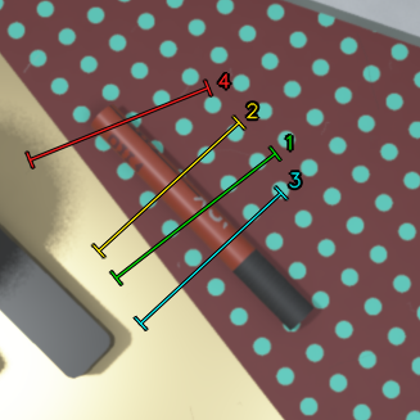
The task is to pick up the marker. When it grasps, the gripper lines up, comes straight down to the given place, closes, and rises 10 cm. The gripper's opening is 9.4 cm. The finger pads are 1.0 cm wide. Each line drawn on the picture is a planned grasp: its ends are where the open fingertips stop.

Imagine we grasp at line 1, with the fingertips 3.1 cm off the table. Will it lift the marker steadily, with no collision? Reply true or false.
false
